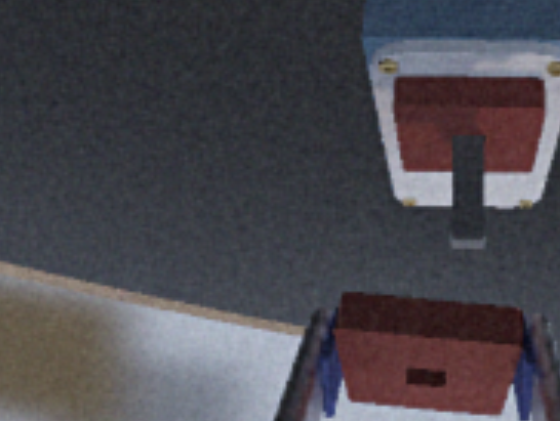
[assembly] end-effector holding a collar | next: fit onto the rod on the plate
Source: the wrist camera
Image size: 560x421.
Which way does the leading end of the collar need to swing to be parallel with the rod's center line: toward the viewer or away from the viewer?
Toward

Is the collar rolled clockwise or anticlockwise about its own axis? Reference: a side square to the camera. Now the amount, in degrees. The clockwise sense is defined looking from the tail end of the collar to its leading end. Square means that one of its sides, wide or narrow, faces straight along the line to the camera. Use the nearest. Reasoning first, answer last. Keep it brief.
Across its leading end, its midline runs from [347, 333] to [512, 349]
Square to the camera, that would run from [347, 332] to [512, 350]
So it's rolled about 1° anticlockwise
Final answer: 1° anticlockwise

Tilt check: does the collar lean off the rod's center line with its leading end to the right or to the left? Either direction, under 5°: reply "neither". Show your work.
Leading end at [429, 341]
10 mm back along its center line: [425, 378]
If it were straight, that would be at [428, 381]
The difference has a component of 2.6 px to the left
At about 4.12 px/mm, that's 2.6 / 4.12 = 0.6 mm
Its tail end leans asin(0.6 / 10) = 3° that way, so its leading end points to the right
Final answer: neither

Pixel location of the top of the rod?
[467, 244]

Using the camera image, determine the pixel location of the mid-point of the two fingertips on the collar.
[428, 337]

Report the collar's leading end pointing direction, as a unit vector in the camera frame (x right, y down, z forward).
[0.08, -0.81, 0.59]

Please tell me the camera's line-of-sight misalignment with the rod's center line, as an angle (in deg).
71

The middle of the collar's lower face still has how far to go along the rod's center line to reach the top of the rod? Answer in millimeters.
29.4 mm

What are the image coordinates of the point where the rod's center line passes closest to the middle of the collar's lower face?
[466, 349]

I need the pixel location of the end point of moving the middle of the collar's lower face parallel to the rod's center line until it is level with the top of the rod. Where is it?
[432, 230]

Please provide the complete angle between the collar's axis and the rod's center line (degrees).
17
